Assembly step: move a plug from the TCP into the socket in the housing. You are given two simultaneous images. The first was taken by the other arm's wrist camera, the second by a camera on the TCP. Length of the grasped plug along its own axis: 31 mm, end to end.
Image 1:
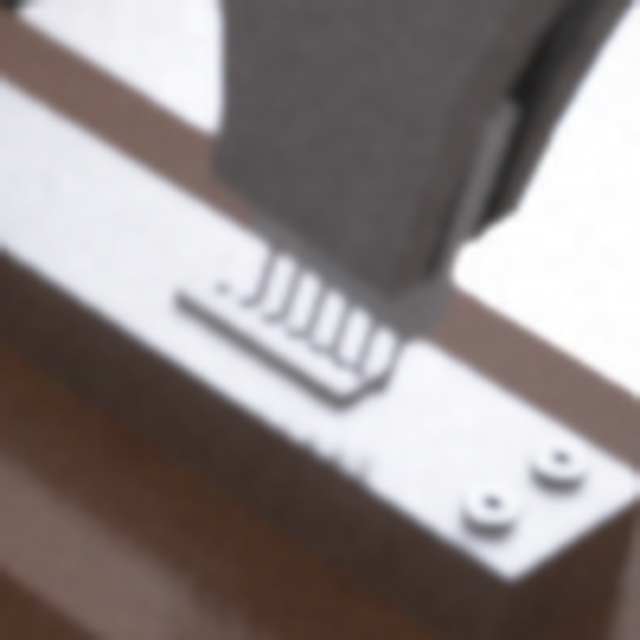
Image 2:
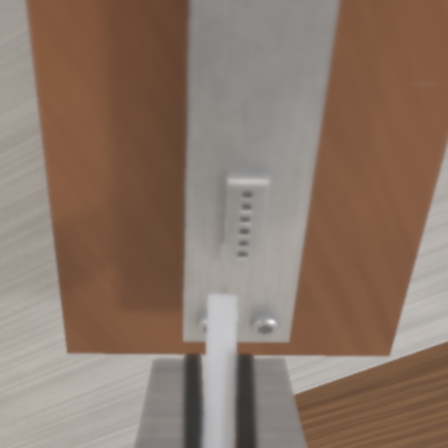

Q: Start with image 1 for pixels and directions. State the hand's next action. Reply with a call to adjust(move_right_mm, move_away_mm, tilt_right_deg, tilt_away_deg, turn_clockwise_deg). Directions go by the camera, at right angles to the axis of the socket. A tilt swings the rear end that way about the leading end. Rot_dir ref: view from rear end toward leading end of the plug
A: adjust(-3.2, 5.5, -6, 7, 3)
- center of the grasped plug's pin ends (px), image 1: [319, 348]
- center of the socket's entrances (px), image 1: [281, 326]
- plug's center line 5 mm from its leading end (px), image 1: [334, 303]
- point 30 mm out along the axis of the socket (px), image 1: [335, 10]
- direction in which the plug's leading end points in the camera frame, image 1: [-0.07, 0.63, 0.77]
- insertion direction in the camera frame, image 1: [0.00, 0.74, 0.68]
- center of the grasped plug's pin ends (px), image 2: [224, 268]
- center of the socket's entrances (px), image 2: [244, 226]
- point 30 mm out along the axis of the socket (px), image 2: [256, 442]
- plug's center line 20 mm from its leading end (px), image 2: [220, 417]
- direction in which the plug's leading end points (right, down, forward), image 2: [0.05, -0.76, 0.64]
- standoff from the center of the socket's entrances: 3 mm
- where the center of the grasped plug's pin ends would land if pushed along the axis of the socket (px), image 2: [223, 252]
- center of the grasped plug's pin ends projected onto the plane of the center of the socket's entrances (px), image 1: [314, 374]
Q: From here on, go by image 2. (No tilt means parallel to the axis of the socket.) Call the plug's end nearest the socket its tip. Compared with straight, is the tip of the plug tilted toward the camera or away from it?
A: The tip is tilted 9° toward the camera.
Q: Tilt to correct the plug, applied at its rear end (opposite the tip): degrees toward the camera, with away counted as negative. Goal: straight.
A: 9°
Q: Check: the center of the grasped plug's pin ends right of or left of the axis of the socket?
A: left
